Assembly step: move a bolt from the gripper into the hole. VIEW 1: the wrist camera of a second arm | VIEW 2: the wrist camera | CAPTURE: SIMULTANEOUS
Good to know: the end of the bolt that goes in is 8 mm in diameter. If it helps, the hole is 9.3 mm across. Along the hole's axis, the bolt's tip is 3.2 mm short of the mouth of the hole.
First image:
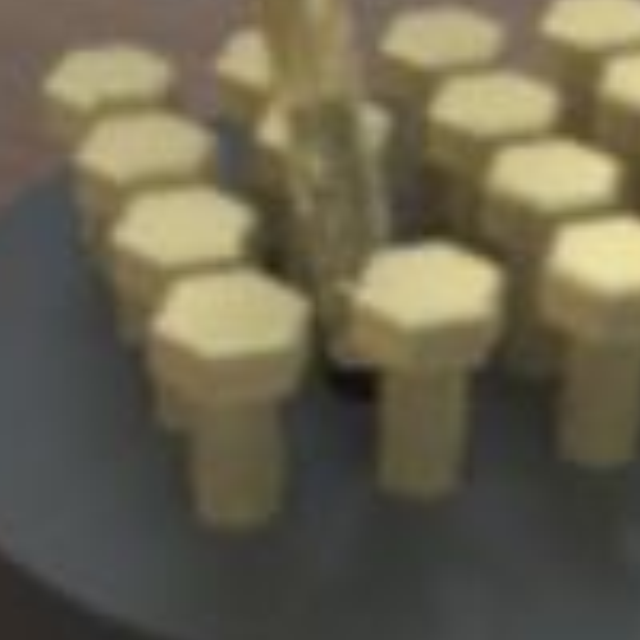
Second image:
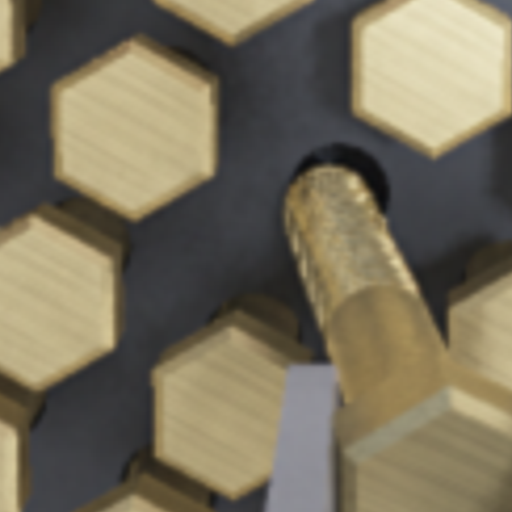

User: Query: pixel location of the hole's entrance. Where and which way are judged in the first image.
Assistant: [368, 378]
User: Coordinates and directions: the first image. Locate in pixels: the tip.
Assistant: [371, 344]
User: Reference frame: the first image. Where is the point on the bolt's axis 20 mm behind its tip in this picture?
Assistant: [333, 166]
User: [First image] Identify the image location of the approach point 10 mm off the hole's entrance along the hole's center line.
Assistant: [371, 290]
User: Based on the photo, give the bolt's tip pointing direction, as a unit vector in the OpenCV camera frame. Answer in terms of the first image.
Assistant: [0.19, 0.70, 0.69]
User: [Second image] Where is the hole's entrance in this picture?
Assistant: [339, 193]
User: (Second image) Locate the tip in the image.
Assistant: [327, 207]
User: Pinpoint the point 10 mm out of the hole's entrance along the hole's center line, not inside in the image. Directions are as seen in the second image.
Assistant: [335, 217]
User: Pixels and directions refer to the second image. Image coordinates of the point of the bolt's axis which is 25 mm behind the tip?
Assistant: [371, 314]
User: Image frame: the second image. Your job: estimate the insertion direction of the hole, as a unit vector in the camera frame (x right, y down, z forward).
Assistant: [0.00, -0.11, 0.99]
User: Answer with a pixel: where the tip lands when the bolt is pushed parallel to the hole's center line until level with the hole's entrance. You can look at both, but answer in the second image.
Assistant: [328, 200]
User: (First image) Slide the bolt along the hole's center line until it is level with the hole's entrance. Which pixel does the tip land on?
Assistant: [370, 372]
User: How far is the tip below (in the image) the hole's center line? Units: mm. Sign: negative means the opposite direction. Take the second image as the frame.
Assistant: +0.6
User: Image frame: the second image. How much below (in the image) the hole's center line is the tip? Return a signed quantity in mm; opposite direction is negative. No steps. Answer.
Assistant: +0.6
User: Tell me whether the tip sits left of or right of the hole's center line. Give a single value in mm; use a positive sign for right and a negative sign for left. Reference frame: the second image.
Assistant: -1.0
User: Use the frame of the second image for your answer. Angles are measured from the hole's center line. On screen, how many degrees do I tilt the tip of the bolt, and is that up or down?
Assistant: 7°, down
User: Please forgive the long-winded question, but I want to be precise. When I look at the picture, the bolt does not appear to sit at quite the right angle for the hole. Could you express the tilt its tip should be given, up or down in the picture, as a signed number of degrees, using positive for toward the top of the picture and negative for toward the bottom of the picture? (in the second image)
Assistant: -7°
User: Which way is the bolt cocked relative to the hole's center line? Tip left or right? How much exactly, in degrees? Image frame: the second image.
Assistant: 10° left
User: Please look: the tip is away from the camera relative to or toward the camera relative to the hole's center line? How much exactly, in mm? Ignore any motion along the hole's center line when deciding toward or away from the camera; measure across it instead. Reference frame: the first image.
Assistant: 1.2 mm away
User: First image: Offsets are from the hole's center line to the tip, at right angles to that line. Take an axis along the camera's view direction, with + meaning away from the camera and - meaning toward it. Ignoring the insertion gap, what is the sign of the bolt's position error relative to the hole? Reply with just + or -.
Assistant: +
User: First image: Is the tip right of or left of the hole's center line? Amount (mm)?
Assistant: 0.2 mm right
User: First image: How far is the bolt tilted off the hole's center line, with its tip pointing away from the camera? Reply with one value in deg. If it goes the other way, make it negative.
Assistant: +3
